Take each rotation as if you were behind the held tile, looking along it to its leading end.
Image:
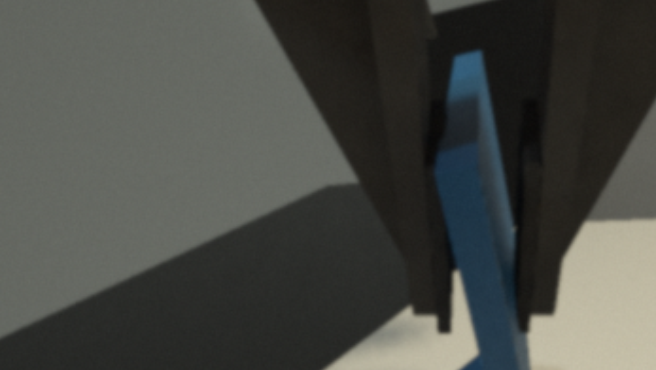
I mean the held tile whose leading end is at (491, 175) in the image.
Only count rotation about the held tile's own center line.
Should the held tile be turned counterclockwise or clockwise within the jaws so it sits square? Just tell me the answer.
clockwise
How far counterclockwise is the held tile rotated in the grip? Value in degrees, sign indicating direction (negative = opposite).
11
